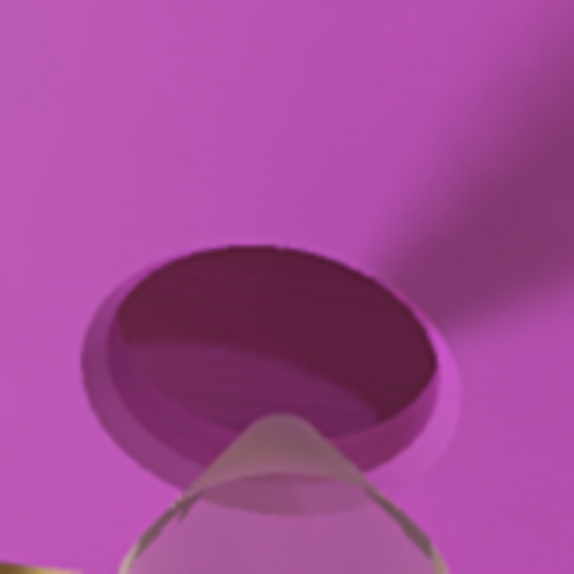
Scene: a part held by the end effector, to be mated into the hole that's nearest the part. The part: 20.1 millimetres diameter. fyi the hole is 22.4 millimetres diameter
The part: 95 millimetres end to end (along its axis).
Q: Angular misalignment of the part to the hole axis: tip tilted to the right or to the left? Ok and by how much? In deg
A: Left, 5 degrees

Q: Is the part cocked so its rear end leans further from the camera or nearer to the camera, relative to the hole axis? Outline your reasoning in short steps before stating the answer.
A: If it were straight, the part would be seen about 49° from end-on
It's seen about 33° from end-on
Its rear end leans 49 - 33 = 16° nearer to the camera, so its tip points further from the camera
=> Nearer

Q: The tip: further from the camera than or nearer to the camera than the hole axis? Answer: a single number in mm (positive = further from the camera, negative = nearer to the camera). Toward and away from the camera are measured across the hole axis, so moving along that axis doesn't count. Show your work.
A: Tip at (280, 448), hole at (269, 385)
Gap along the axis ≈ 5.8 mm
Pushed straight in, it lands at (291, 380)
Its miss has a component of 8.5 px nearer to the camera
Scale that way ≈ 10.6 px/mm
Offset = 8.5 / 10.6 = 0.8 mm
=> -0.8
